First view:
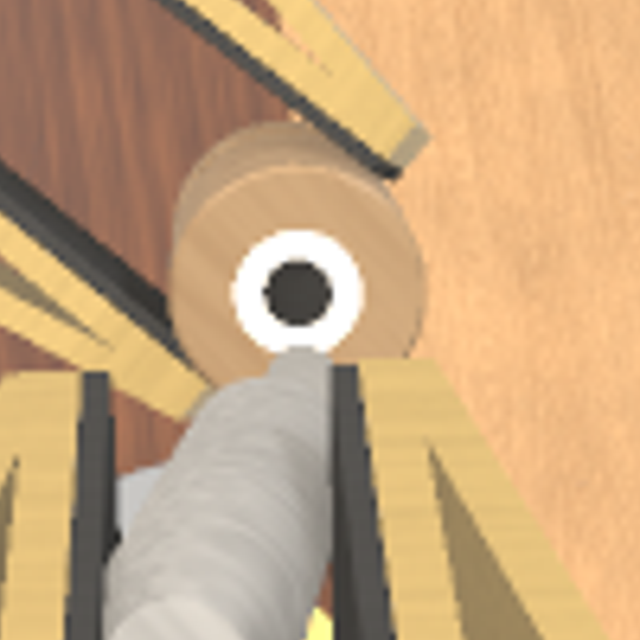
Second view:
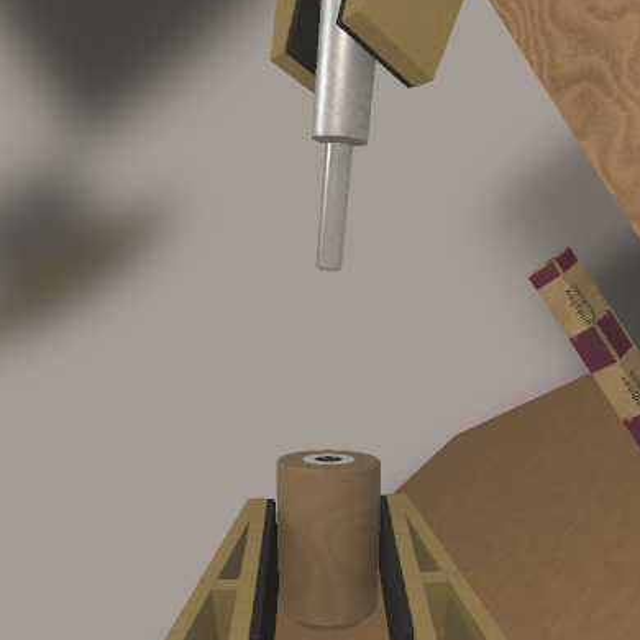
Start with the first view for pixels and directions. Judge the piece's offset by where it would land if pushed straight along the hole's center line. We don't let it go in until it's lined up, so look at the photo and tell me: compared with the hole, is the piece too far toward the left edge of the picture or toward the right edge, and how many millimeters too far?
Toward the left edge, 0.9 mm
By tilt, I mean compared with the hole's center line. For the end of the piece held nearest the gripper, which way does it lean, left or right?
left
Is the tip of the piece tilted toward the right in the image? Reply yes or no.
yes
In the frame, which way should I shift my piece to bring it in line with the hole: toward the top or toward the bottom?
bottom
